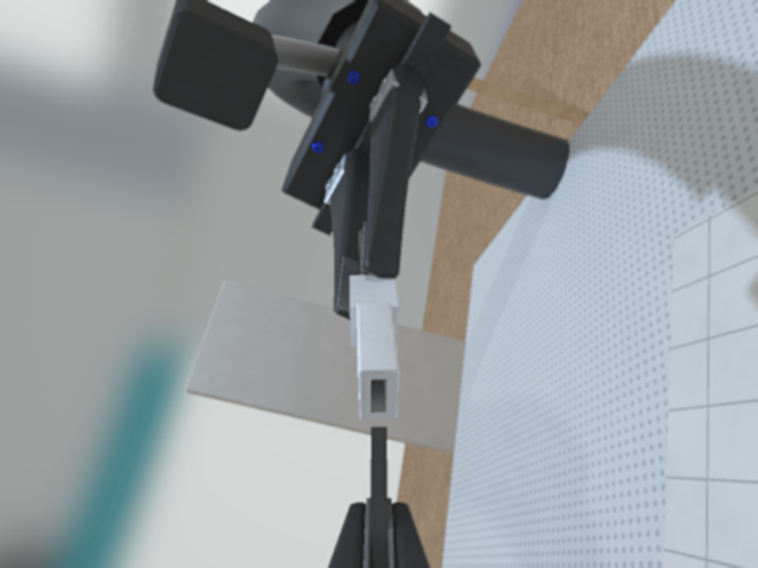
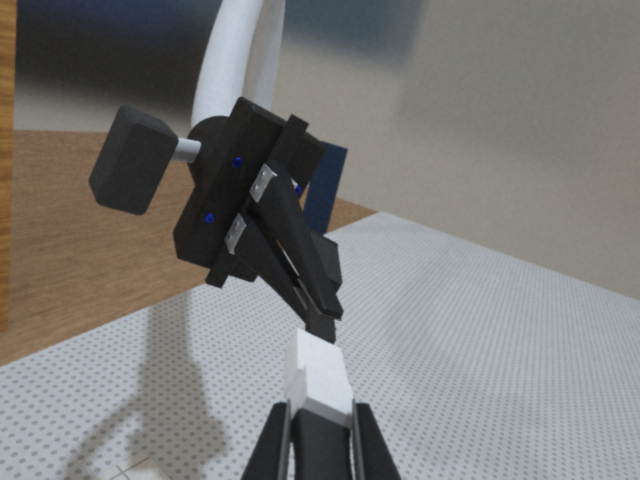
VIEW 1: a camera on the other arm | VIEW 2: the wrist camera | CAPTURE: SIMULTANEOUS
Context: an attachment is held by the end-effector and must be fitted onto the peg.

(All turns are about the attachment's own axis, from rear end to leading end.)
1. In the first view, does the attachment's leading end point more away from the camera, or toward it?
Toward
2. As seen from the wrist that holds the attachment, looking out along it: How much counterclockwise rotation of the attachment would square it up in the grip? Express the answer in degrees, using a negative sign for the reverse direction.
28
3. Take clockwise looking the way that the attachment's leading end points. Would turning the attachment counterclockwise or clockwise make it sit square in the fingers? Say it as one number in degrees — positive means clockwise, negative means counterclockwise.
-28
